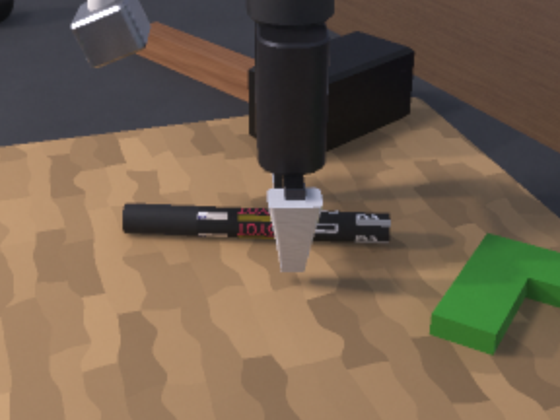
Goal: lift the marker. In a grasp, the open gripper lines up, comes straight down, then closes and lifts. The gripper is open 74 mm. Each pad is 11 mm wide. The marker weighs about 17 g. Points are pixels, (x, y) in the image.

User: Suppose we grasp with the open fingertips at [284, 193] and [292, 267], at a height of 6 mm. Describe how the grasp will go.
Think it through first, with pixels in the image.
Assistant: Way in: clear.
The fingers overlap it by 10 mm from their tips.
Width at the pads: 16 mm
Once gripped, the pads press on it about 5° from head-on.
Weight: about 17 g
Center of mass: [255, 223], 17 mm horizontally from the middle of where it's gripped
The pads can hold that.
Answer: It's held firmly, and lifts cleanly.
